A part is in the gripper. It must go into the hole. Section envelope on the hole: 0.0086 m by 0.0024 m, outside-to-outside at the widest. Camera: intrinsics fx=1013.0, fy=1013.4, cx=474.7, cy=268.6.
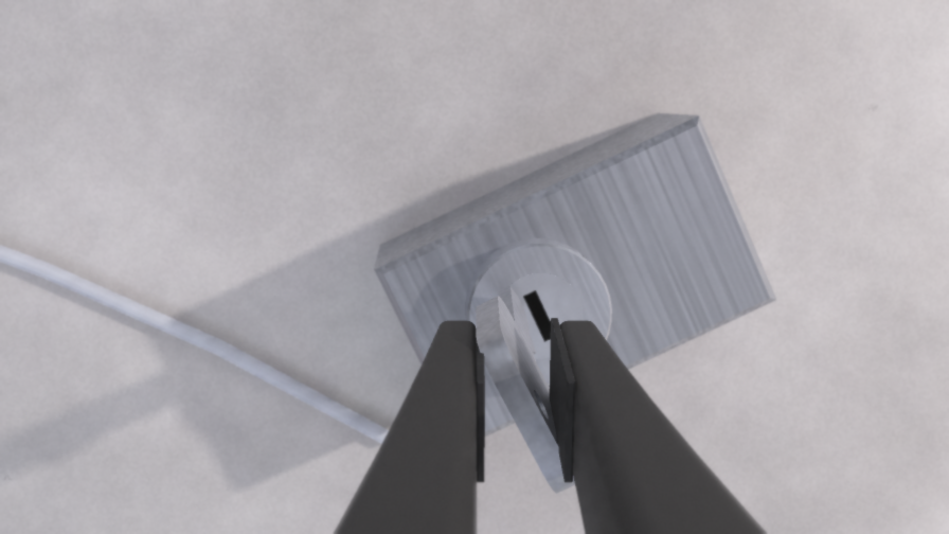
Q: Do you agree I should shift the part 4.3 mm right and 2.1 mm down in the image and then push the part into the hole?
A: No. Swing the part's tail end 3° right and 5° up in the image, pivoting on its leading end. Turn it 2° clockwise, as seen from its tail end. Then make that move, and push it straight in.

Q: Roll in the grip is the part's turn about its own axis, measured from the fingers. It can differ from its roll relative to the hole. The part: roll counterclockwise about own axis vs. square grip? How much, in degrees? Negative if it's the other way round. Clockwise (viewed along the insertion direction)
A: 27

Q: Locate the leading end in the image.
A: (515, 305)

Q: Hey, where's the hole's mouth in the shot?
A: (540, 316)

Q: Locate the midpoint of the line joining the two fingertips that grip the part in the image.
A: (516, 360)

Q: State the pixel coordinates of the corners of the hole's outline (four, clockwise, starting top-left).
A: (522, 296), (535, 289), (557, 336), (544, 342)

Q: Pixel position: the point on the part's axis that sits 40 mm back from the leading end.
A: (527, 395)

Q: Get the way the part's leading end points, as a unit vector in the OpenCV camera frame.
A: [0.00, -0.24, 0.97]

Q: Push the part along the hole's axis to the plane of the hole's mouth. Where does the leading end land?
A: (514, 304)

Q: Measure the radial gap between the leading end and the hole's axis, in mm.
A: 4.7 mm

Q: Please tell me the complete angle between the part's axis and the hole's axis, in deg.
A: 6°
